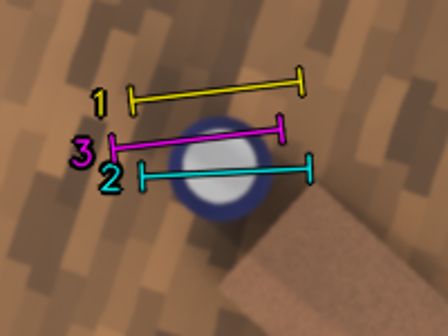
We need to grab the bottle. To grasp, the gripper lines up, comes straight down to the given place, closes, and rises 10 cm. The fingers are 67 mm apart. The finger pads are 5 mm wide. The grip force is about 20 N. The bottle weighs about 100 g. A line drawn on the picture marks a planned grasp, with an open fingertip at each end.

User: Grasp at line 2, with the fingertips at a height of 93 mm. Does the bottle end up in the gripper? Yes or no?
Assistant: Yes
